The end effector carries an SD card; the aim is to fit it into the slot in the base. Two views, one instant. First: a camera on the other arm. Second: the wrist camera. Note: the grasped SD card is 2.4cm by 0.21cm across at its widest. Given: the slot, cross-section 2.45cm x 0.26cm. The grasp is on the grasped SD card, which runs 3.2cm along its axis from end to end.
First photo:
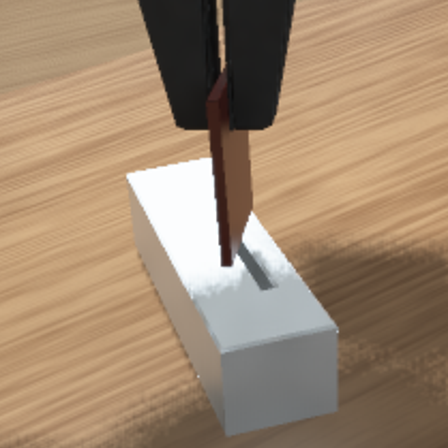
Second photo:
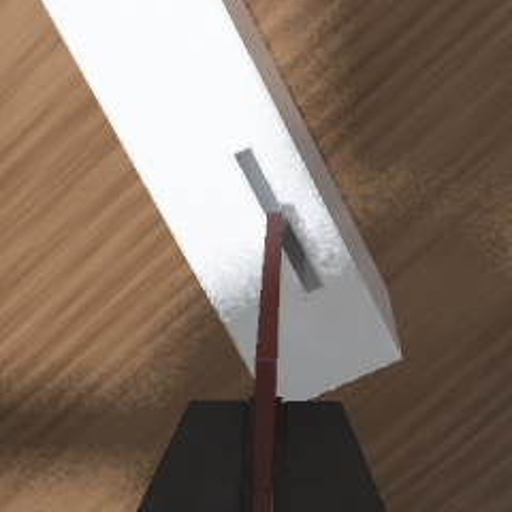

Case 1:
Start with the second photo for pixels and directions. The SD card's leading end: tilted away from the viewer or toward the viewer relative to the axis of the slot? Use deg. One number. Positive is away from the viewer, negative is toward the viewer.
0
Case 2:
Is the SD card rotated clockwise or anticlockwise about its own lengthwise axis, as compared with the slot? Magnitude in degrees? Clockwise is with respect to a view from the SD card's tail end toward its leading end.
clockwise, 27 degrees
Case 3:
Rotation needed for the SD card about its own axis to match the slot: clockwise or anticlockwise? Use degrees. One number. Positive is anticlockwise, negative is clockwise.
27
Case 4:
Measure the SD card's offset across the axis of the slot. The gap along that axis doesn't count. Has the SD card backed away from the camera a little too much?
Yes
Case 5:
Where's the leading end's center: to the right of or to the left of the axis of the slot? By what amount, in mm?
left, 0.7 mm
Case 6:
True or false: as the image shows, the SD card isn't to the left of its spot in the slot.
False
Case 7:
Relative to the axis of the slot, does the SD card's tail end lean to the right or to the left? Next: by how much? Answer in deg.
left, 1 degree
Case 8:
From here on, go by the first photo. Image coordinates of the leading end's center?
(238, 235)
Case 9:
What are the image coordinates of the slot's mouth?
(248, 257)
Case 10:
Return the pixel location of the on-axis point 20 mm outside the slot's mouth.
(243, 166)
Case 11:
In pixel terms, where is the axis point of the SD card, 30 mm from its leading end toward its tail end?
(226, 85)
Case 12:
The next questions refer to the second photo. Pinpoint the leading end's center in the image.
(272, 292)
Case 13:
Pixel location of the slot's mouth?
(279, 224)
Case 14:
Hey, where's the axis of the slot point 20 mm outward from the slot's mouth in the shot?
(278, 300)
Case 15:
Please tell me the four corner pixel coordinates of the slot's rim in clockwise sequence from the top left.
(233, 156), (249, 149), (322, 289), (306, 296)
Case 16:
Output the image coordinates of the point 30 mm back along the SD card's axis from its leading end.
(263, 449)
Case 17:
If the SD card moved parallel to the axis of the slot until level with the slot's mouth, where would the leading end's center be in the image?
(273, 261)
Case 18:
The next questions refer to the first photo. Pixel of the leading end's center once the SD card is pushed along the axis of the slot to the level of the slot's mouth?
(240, 272)
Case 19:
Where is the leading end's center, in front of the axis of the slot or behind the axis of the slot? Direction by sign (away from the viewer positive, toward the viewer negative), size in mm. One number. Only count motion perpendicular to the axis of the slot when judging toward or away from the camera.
-5.7
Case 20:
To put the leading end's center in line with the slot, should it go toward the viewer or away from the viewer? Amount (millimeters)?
away, 5.7 mm
